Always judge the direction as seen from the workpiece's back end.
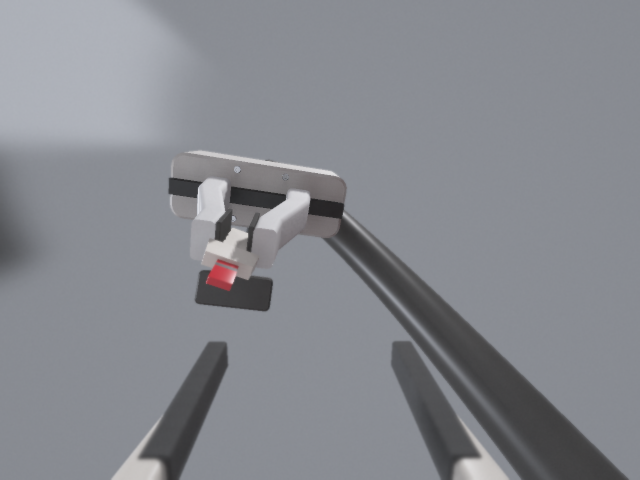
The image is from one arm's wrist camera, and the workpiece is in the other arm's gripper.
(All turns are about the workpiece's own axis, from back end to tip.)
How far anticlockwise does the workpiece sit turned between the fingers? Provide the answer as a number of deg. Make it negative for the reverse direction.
13
